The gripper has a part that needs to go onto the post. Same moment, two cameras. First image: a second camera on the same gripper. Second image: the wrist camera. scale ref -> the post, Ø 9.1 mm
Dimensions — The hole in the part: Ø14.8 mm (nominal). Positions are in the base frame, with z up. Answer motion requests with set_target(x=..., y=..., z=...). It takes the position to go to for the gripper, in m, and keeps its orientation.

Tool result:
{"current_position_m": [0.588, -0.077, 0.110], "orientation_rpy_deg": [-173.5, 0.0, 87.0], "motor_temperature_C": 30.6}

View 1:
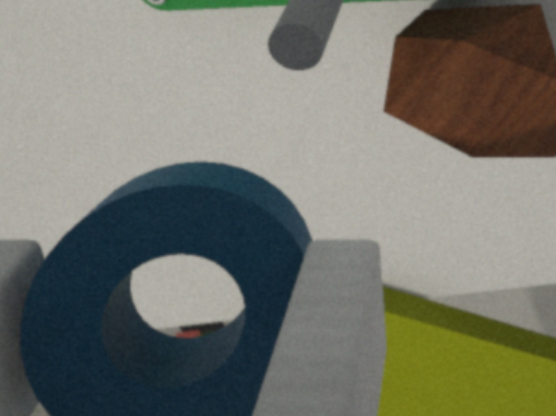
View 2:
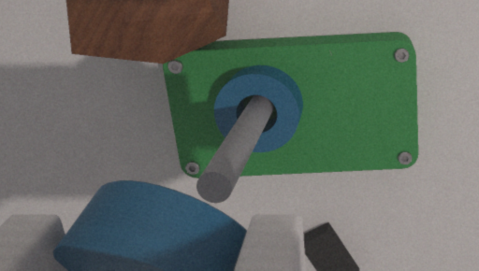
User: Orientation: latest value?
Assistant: [-173.5, 0.0, 87.0]
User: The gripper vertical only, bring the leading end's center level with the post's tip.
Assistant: set_target(x=0.588, y=-0.077, z=0.076)
